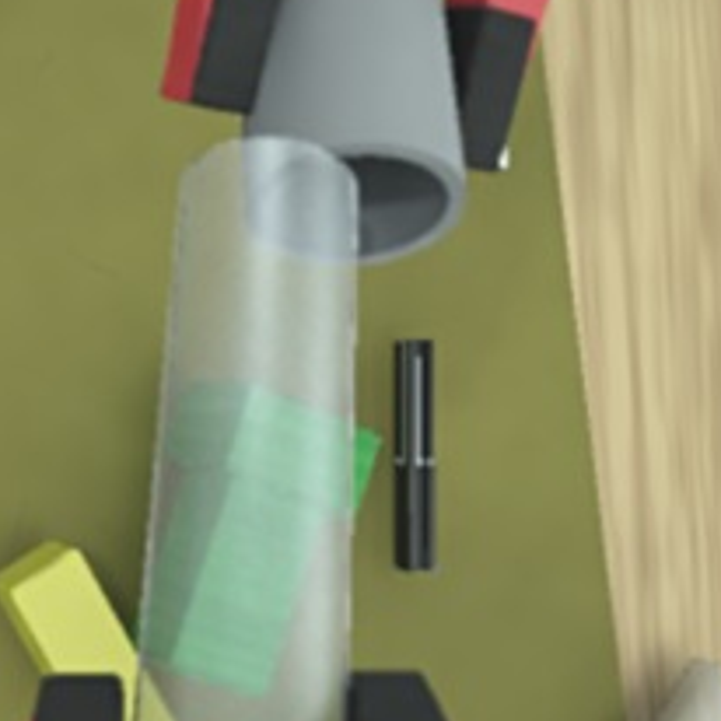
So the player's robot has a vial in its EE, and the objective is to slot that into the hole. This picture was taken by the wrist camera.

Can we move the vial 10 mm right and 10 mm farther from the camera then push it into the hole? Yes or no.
No. Tilt the vial's back end 5° right, pivoting on its leading end. Then make that move, and guide it straight in.
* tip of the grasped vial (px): (268, 184)
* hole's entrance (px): (354, 209)
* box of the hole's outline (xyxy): [262, 154, 448, 258]
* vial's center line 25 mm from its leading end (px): (257, 383)
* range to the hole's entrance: 16.1 cm
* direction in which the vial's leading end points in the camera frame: [0.08, -0.89, 0.44]
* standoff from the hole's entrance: 2 mm
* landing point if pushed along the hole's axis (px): (267, 170)
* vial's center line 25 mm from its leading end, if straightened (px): (278, 383)
